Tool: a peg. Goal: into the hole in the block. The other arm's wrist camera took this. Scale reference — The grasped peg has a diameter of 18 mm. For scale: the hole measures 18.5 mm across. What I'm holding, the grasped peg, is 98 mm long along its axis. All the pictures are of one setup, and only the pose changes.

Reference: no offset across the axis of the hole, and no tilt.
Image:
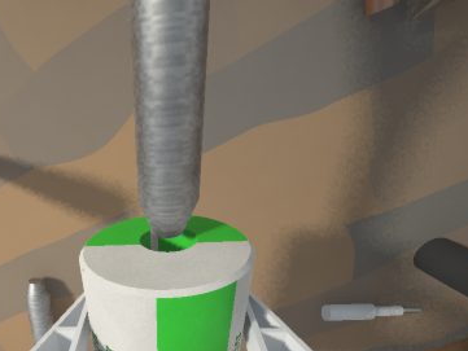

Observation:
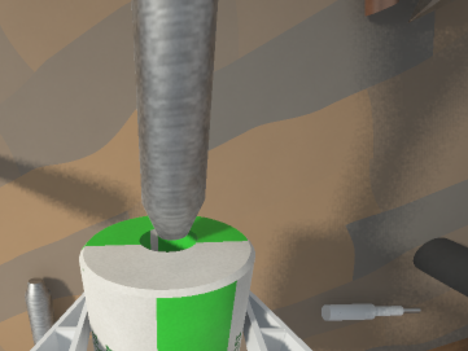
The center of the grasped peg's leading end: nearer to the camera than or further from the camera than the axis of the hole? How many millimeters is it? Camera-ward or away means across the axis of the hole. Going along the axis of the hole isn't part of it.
3 mm nearer
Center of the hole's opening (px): [168, 238]

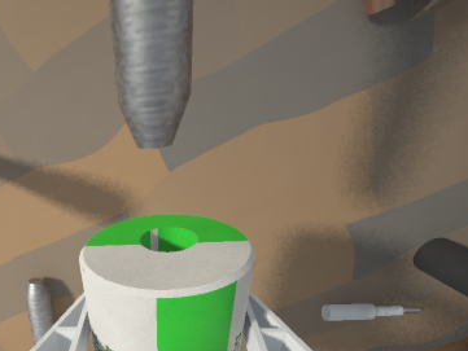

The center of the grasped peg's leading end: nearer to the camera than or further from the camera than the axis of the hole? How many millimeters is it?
5 mm nearer
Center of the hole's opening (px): [168, 238]

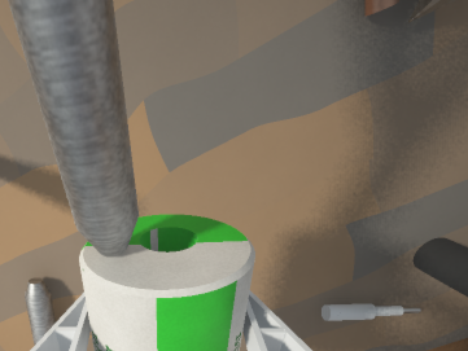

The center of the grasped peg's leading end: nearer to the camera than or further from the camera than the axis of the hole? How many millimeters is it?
8 mm nearer
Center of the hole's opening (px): [168, 238]

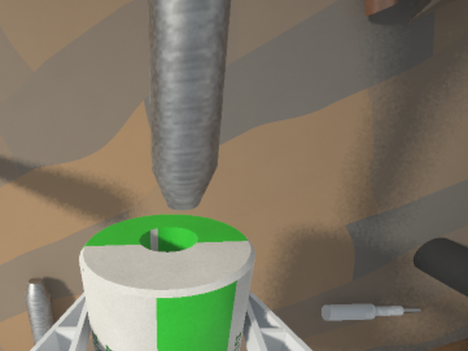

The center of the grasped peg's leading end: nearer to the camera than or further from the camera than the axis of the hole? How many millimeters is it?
1 mm nearer
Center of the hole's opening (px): [168, 238]

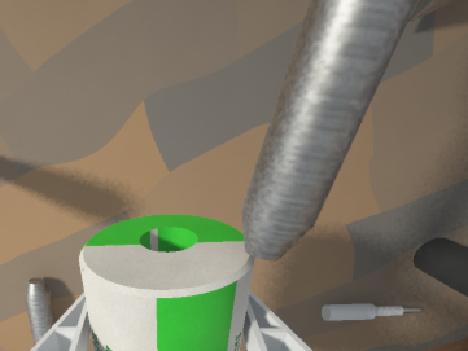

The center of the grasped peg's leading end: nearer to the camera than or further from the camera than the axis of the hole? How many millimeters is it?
10 mm nearer
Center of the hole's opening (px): [168, 238]

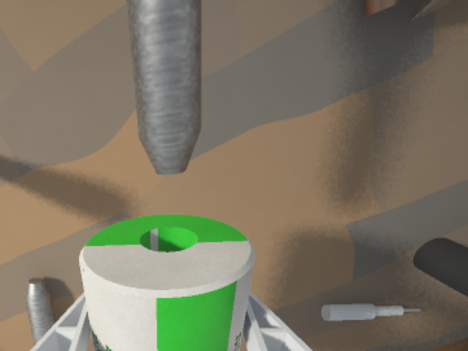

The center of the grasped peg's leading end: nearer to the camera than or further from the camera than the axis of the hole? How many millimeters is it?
8 mm further
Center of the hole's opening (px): [168, 238]

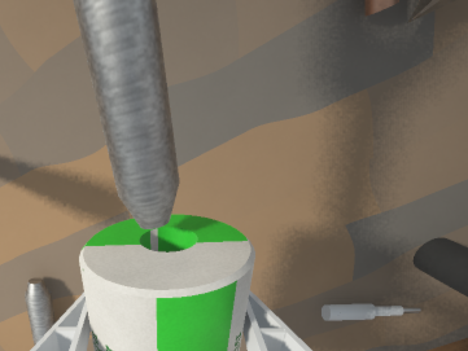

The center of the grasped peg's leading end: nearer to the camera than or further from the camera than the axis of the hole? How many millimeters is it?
2 mm nearer
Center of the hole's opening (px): [168, 238]
